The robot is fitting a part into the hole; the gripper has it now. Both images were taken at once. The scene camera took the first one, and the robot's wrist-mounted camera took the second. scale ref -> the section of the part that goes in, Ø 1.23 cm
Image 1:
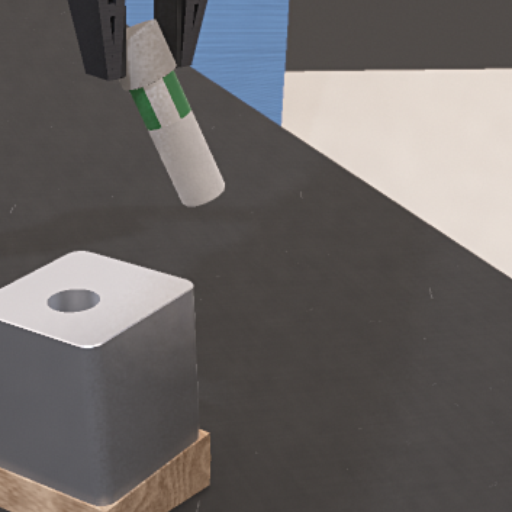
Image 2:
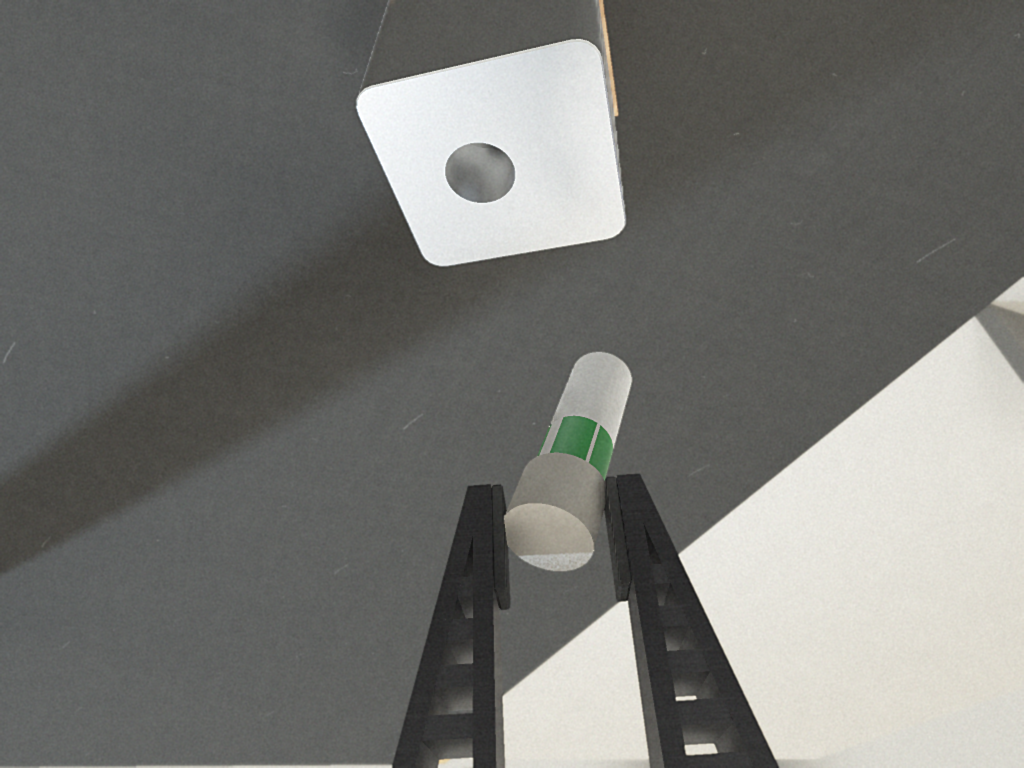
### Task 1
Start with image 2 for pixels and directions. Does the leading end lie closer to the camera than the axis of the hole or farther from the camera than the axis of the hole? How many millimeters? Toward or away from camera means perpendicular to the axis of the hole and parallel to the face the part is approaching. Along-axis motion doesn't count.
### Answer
27 mm farther
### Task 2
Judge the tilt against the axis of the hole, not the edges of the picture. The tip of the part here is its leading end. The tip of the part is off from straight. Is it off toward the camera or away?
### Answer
away
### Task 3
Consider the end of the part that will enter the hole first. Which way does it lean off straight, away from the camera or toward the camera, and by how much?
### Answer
Away from the camera, 17°
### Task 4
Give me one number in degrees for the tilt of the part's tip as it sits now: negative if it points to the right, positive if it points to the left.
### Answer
-15°
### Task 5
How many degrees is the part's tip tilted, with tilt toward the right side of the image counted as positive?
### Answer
15°
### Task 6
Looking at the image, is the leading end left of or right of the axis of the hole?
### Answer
right
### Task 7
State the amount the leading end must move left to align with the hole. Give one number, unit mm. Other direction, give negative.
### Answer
26
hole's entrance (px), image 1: (73, 300)
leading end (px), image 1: (205, 196)
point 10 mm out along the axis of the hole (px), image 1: (70, 267)
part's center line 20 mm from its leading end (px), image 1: (173, 128)
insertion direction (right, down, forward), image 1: [0.01, 0.88, 0.48]
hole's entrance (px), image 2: (480, 174)
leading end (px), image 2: (602, 374)
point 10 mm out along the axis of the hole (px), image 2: (477, 204)
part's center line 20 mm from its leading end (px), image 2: (582, 434)
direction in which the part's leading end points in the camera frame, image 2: [0.29, -0.56, 0.78]
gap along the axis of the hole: 31 mm
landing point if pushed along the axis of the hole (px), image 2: (596, 272)
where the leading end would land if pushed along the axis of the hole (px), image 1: (208, 302)
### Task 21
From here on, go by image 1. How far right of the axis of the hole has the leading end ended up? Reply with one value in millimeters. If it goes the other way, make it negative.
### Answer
37
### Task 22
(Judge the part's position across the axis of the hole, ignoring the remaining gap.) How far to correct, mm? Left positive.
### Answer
37 mm
